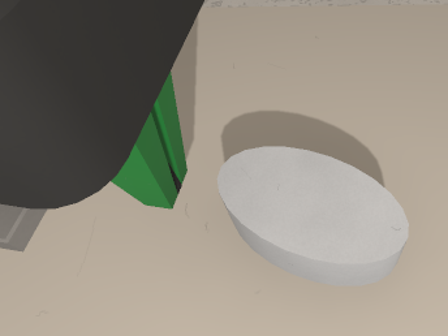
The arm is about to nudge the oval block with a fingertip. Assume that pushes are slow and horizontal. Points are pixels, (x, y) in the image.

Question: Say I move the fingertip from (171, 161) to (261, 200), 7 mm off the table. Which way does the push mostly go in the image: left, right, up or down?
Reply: right

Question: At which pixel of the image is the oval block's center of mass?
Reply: (311, 215)

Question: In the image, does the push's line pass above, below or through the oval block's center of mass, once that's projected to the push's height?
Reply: Through it

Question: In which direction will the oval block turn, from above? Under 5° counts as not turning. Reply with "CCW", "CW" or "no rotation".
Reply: no rotation
